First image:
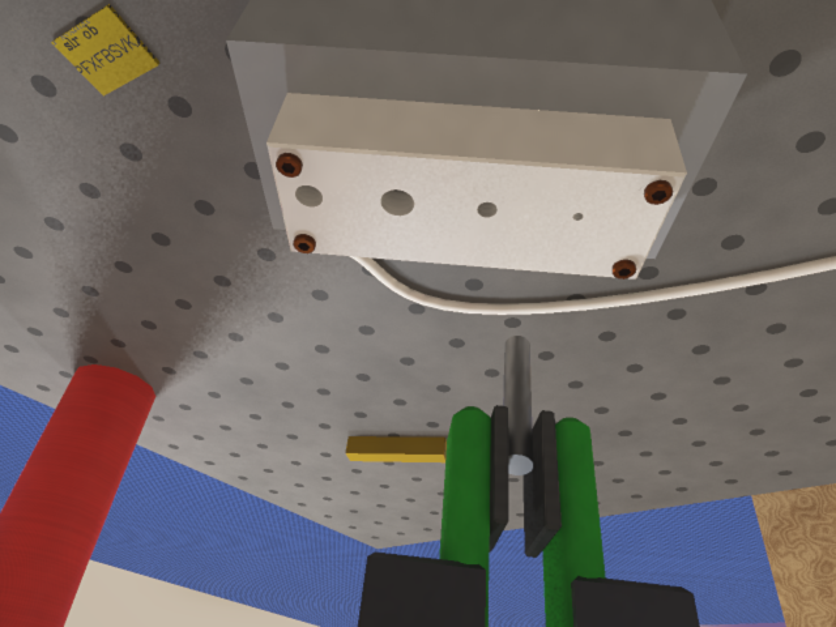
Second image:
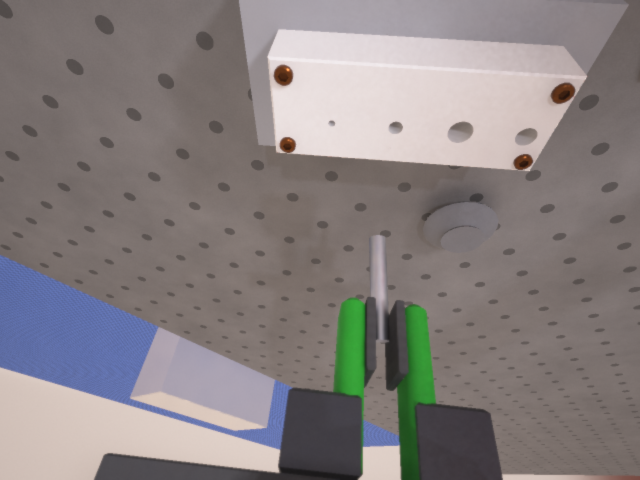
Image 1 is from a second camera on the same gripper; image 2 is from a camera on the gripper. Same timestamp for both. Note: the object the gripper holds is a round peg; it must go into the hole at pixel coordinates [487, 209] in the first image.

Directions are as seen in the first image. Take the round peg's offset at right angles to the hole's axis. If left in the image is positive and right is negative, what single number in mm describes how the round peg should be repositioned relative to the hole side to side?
+7 mm
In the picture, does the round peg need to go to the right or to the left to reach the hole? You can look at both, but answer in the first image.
It needs to go to the left.
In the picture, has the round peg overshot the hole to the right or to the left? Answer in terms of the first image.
It has overshot to the right.
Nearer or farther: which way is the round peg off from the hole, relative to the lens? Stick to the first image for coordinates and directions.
Nearer
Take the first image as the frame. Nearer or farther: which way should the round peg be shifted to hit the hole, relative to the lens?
Farther
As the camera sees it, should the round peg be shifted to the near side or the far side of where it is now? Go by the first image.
the far side
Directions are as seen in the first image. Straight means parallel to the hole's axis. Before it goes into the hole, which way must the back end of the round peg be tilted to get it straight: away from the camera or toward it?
The back end must be tilted 16° away from the camera.
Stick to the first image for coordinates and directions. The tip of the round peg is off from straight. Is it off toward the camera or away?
away
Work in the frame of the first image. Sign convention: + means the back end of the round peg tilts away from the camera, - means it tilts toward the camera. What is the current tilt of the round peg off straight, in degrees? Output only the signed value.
-16
